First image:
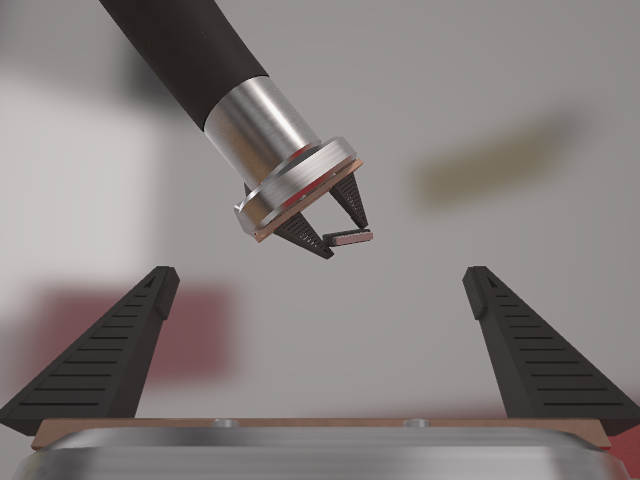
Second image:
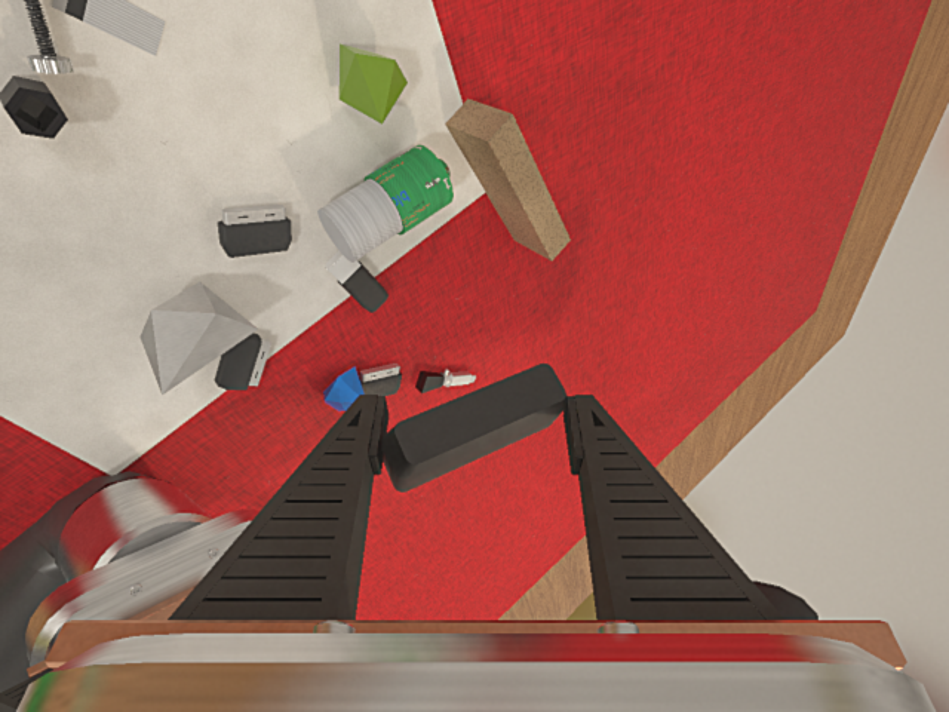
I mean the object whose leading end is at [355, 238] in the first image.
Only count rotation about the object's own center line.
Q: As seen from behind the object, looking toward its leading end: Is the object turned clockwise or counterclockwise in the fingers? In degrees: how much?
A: 26° counterclockwise

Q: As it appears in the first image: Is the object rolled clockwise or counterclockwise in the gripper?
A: Clockwise

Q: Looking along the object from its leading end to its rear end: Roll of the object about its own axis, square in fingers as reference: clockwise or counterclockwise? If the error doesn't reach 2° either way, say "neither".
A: Clockwise

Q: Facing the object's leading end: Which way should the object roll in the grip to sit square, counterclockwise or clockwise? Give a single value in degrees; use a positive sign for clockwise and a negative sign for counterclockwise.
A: -26
